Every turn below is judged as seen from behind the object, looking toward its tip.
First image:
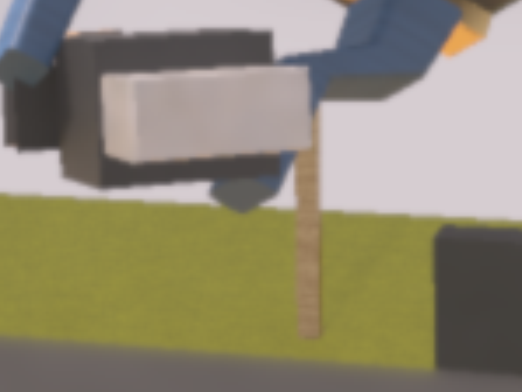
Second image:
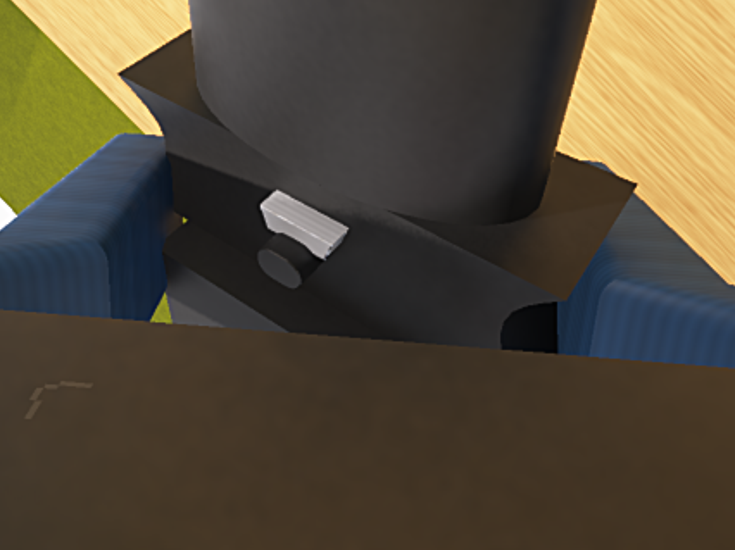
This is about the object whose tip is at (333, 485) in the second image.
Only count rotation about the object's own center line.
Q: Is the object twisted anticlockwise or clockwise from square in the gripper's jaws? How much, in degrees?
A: 32 deg clockwise

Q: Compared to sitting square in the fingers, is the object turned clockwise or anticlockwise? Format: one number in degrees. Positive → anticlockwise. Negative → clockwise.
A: -32

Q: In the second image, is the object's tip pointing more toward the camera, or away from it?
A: Away

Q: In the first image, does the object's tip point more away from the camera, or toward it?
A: Toward
